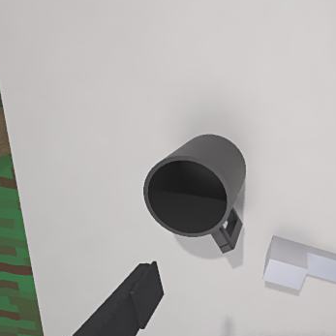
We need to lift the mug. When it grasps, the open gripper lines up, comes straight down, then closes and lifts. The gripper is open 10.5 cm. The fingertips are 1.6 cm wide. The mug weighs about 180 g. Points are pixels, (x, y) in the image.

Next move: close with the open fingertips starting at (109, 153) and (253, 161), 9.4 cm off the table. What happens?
The fingers miss it, and close on air.
